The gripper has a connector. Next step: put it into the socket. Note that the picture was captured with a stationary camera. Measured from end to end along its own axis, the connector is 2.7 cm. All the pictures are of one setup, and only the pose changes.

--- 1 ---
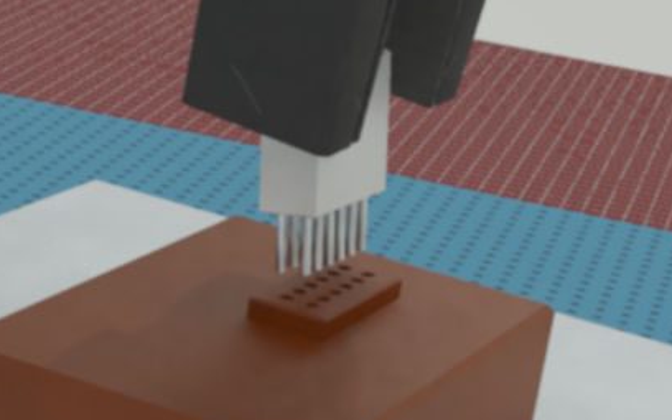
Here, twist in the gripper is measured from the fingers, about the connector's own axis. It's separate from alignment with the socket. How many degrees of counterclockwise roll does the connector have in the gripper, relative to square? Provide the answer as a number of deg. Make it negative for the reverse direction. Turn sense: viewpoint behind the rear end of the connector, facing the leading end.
0
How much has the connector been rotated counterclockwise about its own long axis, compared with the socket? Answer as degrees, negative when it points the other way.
0
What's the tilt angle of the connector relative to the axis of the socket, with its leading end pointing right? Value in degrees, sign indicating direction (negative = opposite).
7
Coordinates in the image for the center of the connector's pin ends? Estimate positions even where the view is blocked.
(321, 260)
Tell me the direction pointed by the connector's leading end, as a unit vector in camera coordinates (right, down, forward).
[-0.01, 0.96, 0.29]

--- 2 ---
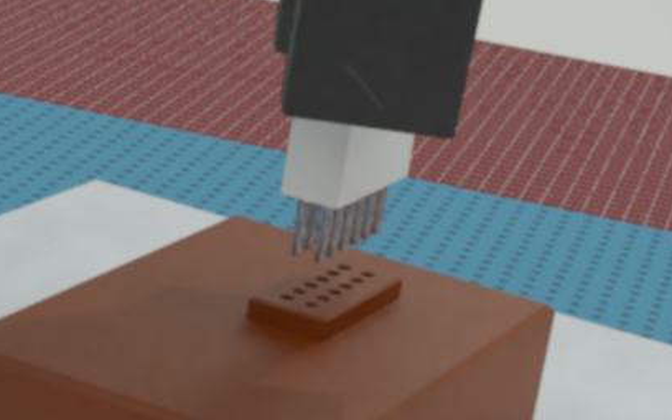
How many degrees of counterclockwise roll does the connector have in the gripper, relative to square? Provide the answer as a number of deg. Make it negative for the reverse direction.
-28
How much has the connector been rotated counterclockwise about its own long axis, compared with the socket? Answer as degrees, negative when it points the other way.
0
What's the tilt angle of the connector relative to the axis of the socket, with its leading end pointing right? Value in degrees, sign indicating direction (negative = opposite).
0
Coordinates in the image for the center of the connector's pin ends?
(335, 243)
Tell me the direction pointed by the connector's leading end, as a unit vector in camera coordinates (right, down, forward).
[-0.13, 0.92, 0.38]
